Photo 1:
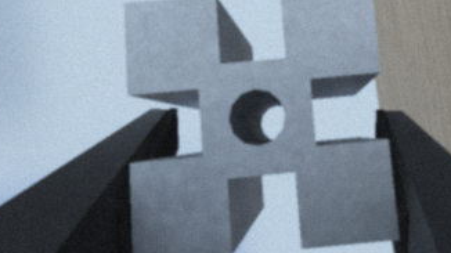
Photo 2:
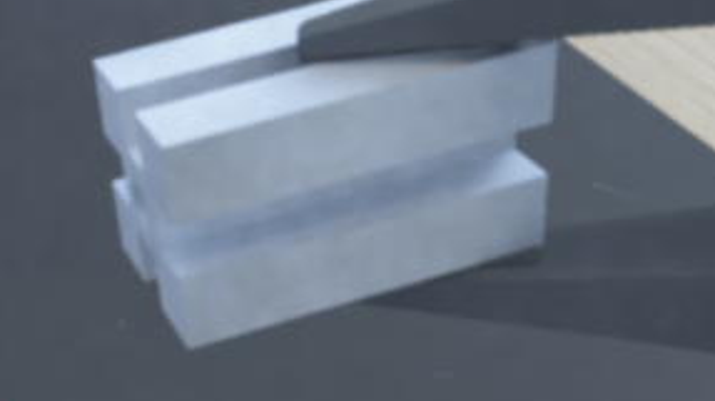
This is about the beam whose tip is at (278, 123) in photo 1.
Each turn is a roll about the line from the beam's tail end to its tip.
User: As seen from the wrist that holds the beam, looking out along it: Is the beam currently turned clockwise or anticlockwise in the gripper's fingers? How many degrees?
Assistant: 6° anticlockwise
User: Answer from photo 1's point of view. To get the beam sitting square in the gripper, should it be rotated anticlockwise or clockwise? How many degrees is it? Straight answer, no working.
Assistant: 6° clockwise
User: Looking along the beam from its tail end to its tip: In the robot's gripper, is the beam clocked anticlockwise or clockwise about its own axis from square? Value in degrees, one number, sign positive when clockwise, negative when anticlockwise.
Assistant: -6
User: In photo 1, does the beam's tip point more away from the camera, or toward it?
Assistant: away
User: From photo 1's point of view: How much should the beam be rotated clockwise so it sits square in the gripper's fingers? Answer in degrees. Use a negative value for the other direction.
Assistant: 6
